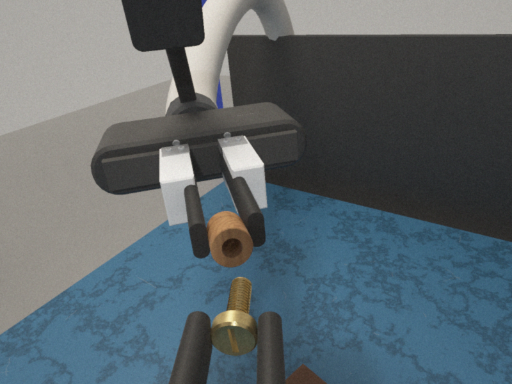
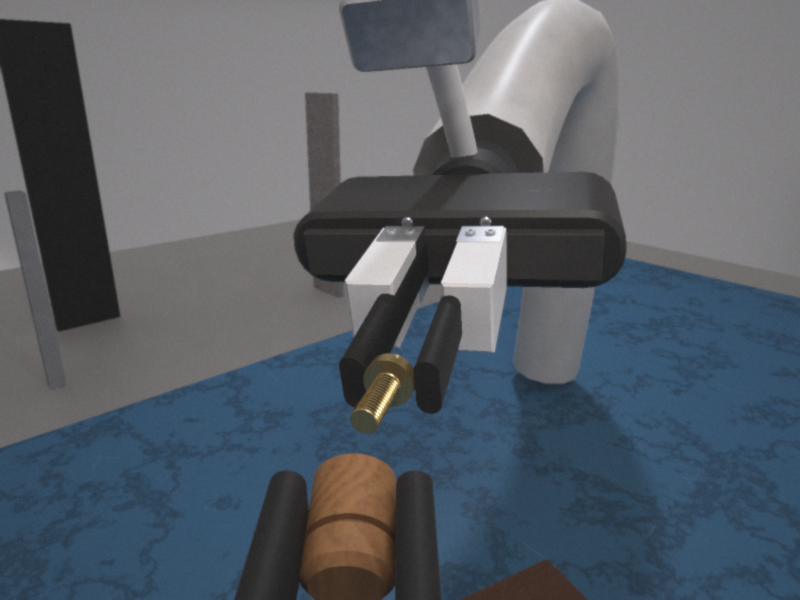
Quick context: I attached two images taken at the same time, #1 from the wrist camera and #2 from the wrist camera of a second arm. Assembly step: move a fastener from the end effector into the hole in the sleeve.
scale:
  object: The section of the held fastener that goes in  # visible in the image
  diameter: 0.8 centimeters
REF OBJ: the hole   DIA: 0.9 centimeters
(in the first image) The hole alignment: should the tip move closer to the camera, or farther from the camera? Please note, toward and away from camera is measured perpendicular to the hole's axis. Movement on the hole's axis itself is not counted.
closer
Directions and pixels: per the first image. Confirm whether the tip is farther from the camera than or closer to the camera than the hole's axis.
farther
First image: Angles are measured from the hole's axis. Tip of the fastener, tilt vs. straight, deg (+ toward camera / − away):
8.4°
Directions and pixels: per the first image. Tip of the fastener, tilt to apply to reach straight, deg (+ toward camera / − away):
-8.4°
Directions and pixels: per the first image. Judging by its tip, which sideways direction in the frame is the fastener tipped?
Right
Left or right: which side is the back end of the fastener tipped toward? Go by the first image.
Left
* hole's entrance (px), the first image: (232, 248)
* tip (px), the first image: (241, 284)
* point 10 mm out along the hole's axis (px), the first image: (235, 257)
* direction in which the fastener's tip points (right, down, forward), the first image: [0.07, -0.47, 0.88]
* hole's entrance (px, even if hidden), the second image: (355, 480)
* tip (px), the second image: (363, 421)
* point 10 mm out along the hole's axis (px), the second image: (357, 446)
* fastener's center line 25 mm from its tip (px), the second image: (392, 376)
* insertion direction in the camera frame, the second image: [0.00, 0.55, -0.83]
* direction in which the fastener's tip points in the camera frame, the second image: [-0.29, 0.36, -0.89]
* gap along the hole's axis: 22.8 mm
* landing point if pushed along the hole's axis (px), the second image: (358, 495)
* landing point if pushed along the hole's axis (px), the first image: (232, 258)
